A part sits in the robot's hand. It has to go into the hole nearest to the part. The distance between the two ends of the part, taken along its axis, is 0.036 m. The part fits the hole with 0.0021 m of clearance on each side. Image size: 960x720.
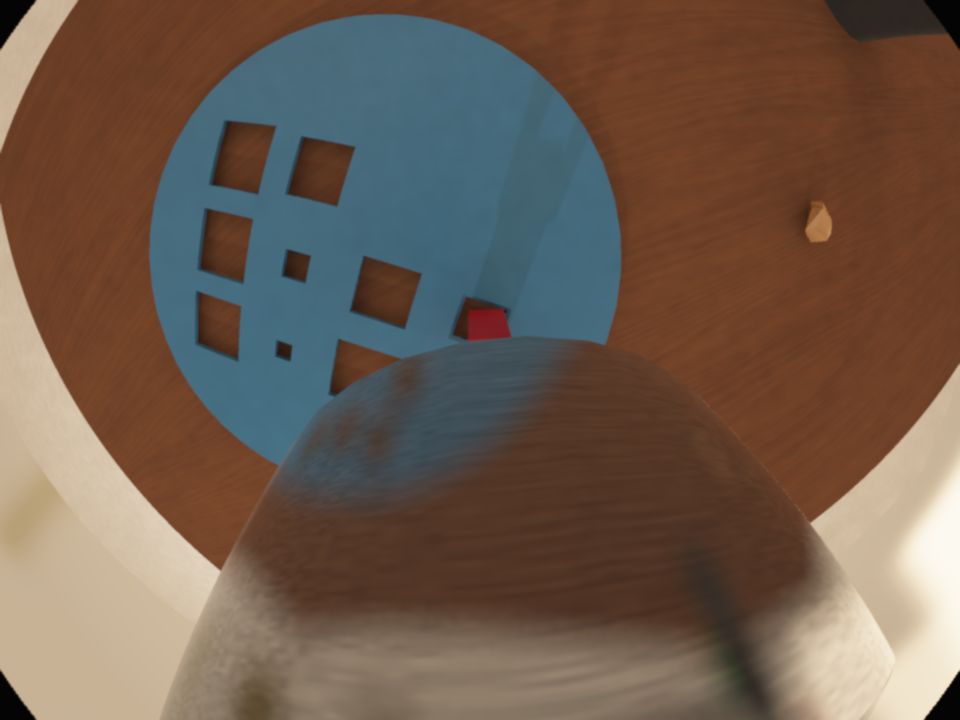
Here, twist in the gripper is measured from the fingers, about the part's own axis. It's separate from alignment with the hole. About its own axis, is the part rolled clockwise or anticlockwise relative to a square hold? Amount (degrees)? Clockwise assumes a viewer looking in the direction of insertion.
0°
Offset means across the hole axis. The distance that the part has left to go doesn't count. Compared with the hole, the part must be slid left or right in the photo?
Left
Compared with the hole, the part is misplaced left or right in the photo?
Right
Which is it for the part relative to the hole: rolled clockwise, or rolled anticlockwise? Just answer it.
Anticlockwise
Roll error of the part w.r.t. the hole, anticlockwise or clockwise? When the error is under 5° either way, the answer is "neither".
Anticlockwise
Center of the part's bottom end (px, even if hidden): (486,325)
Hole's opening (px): (479,324)
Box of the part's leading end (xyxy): [470, 310, 502, 340]
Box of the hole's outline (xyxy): [452, 297, 507, 349]
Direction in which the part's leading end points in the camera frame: [-0.02, -0.42, 0.91]
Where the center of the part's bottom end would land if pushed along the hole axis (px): (486,325)
